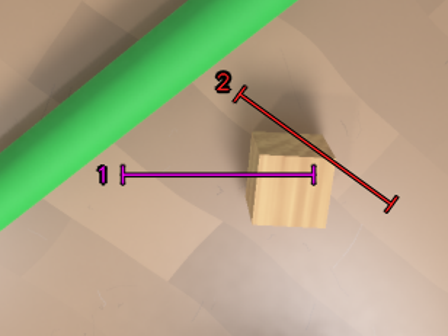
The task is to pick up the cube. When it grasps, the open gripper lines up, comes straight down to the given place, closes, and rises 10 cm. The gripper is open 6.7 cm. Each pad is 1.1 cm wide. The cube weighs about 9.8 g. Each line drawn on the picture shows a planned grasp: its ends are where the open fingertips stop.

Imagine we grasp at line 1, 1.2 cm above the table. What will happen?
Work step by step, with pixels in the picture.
Open fingertips: (122, 174) and (313, 174)
Way in: a finger hits the cube at (322, 174).
Answer: A finger hits the cube on the way in.
